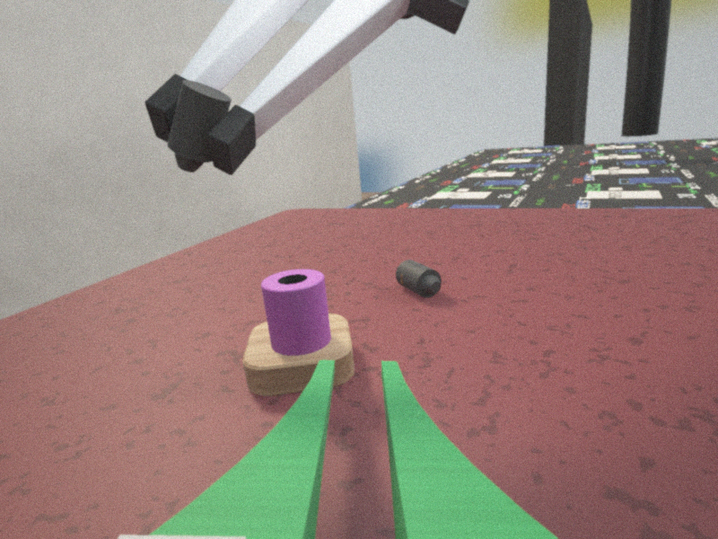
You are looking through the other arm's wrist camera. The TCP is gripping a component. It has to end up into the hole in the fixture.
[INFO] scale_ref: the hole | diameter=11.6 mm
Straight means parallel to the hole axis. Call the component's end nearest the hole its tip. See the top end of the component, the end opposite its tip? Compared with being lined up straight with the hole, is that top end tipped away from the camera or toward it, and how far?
Toward the camera, 16 degrees.
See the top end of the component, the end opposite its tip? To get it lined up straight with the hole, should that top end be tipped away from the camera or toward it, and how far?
Away from the camera, 16 degrees.
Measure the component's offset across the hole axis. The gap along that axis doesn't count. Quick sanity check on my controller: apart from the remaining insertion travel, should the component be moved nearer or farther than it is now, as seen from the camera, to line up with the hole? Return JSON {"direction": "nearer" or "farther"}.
{"direction": "nearer"}
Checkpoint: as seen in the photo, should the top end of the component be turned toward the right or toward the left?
left
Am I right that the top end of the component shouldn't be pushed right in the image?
Yes
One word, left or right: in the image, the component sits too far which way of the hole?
left
